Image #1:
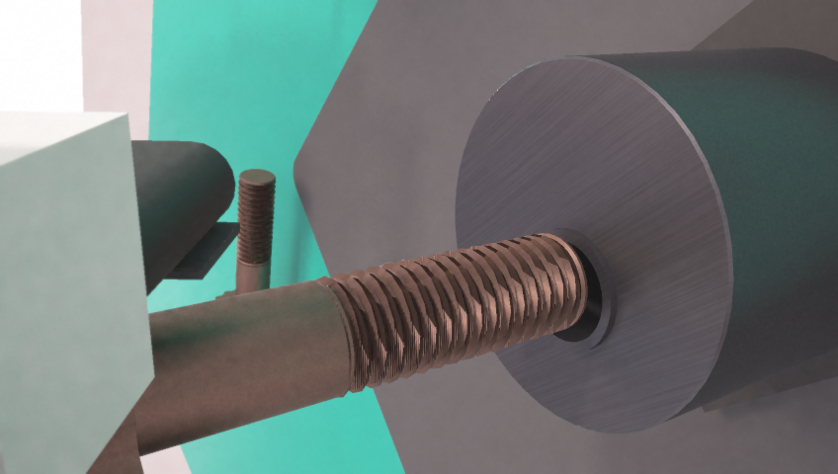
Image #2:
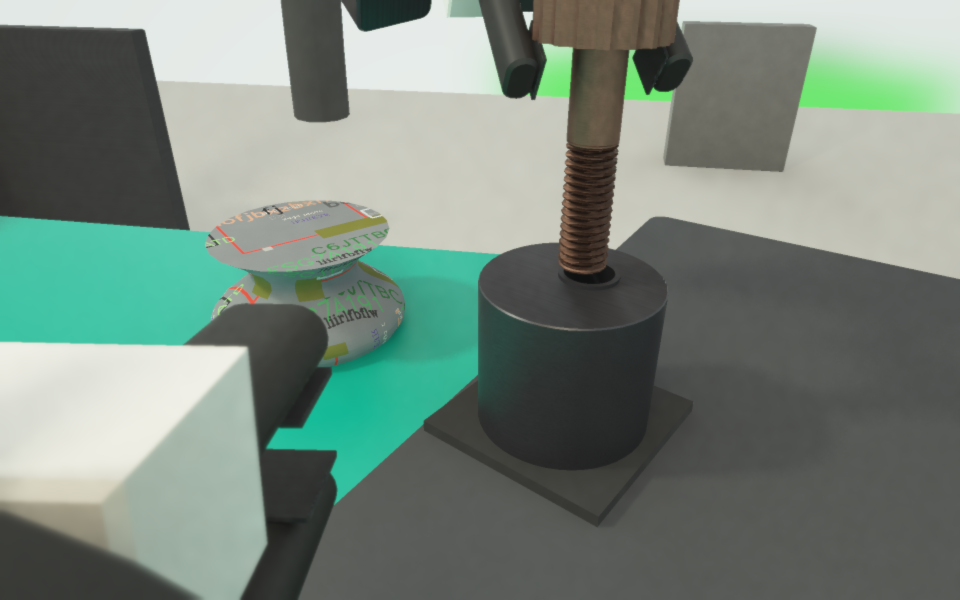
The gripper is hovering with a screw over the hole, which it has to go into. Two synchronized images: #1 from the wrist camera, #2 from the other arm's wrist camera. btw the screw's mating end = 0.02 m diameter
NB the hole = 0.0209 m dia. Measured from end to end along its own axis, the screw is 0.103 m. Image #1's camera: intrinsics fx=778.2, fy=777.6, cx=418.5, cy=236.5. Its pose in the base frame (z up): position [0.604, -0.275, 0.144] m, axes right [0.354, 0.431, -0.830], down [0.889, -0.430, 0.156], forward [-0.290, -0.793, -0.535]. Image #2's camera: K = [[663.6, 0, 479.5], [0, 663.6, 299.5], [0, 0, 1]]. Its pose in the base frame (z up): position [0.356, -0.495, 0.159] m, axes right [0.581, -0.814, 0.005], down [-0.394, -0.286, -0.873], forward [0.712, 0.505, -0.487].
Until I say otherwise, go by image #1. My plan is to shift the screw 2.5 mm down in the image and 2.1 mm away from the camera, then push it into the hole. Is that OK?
Yes. It's already straight, so go ahead.
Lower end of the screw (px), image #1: (553, 280)
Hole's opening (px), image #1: (563, 291)
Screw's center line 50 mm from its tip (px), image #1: (326, 337)
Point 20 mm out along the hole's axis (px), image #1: (485, 311)
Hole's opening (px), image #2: (589, 272)
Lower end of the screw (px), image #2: (581, 264)
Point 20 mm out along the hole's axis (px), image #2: (593, 226)
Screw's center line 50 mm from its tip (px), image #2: (592, 141)
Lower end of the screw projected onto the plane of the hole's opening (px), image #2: (581, 272)
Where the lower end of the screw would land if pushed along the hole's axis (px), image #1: (567, 277)
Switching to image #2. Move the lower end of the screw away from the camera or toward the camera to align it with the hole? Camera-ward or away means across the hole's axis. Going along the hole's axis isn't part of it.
Away
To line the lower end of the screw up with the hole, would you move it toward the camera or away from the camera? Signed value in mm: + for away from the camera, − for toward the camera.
0.7
